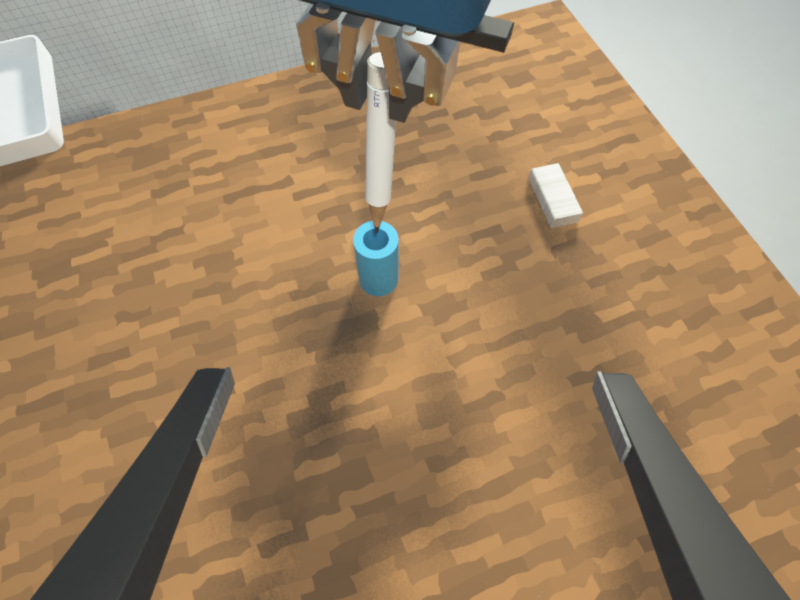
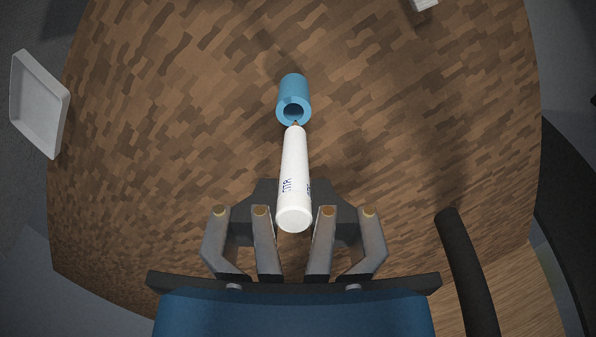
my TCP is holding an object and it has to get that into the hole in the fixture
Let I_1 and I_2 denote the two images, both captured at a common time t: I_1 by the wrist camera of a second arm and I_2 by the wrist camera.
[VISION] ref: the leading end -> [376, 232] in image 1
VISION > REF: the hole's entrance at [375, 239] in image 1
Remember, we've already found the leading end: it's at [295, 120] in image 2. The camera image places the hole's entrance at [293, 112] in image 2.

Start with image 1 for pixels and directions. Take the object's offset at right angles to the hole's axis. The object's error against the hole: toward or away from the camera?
Toward

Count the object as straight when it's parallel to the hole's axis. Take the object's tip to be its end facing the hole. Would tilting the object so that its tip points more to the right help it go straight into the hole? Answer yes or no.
yes

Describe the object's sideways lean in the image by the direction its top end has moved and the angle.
Right, 4°

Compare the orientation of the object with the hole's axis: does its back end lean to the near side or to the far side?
Far side

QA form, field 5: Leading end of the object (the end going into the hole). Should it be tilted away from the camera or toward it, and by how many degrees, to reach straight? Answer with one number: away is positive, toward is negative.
10°

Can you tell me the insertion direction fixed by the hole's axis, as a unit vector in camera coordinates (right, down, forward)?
[0.00, 0.44, 0.90]

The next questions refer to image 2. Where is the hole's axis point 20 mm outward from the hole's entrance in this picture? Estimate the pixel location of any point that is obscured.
[293, 125]

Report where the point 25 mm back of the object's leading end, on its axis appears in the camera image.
[295, 133]

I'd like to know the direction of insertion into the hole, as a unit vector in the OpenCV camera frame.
[-0.01, -0.68, 0.74]

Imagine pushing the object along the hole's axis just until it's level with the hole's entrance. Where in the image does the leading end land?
[295, 113]

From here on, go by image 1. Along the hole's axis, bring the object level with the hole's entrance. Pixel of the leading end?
[377, 242]

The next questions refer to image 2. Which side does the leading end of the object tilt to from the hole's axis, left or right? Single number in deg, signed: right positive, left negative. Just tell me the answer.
0

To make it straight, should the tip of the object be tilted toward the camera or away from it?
The tip should be tilted 11° toward the camera.

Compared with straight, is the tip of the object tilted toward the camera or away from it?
The tip is tilted 11° away from the camera.
